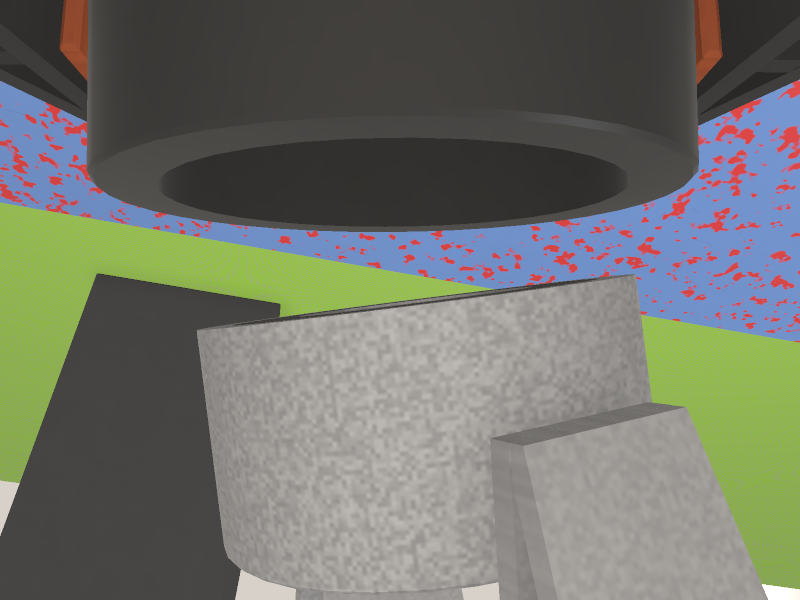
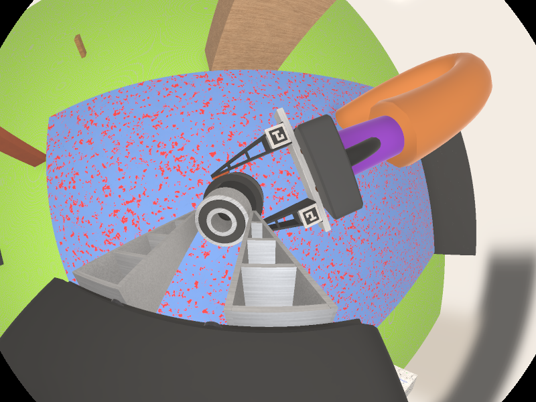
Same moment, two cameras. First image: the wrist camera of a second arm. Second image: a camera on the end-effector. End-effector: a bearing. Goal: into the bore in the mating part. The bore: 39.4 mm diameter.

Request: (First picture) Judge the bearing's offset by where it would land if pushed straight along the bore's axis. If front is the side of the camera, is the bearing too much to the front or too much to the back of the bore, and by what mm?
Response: Too much to the back, 3.2 mm.
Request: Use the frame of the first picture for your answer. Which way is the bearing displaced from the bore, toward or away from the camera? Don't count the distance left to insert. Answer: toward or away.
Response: away
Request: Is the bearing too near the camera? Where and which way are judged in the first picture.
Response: No
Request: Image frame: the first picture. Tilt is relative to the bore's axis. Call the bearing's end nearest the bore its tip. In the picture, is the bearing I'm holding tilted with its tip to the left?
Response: Yes
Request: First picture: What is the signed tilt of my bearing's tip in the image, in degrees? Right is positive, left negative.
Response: -7°
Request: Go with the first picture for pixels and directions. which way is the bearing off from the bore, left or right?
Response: right
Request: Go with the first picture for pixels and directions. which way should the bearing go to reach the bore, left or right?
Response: left
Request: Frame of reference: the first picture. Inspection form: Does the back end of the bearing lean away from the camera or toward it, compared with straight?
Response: The back end leans 3° away from the camera.
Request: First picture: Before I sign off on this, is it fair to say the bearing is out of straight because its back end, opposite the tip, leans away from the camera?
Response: Yes
